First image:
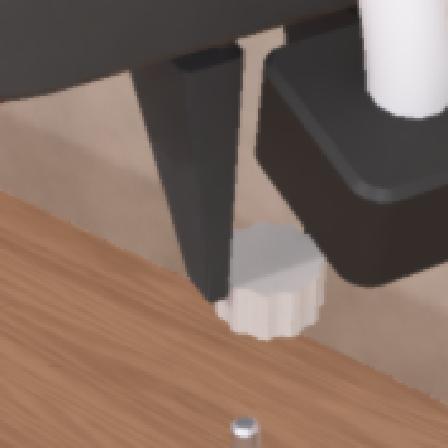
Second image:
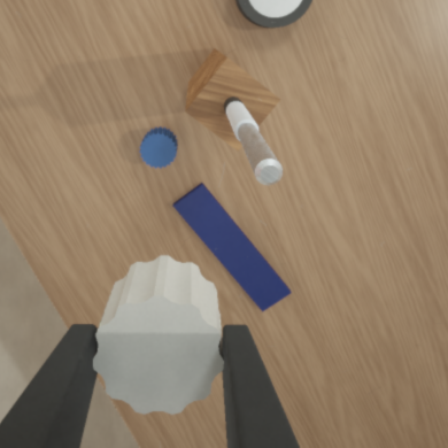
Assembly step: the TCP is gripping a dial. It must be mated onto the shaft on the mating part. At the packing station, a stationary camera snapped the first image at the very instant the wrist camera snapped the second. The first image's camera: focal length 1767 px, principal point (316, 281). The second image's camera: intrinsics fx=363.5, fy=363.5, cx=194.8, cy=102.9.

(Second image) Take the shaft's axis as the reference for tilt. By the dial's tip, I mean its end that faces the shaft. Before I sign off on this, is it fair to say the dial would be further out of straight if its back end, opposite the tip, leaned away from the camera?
No

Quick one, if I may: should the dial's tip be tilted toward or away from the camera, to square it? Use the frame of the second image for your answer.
Toward

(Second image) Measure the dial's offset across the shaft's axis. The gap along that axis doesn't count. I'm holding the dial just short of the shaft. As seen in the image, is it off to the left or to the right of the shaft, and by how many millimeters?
To the left, 24.8 mm

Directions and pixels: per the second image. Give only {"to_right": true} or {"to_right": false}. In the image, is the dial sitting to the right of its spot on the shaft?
{"to_right": false}

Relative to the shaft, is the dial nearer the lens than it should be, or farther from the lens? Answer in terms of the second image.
Farther

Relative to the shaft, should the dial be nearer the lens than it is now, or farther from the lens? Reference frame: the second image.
Nearer

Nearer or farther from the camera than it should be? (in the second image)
farther
